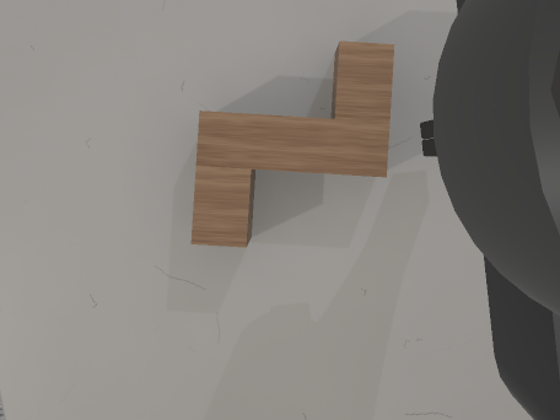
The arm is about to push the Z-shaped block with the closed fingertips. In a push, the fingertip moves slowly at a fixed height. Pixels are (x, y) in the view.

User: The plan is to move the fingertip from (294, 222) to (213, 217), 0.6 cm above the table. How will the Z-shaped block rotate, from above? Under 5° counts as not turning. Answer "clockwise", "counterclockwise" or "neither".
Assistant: clockwise

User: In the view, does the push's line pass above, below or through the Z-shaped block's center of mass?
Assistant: Below it

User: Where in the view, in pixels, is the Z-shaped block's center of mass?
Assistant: (293, 144)

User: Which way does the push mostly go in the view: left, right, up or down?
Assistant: left
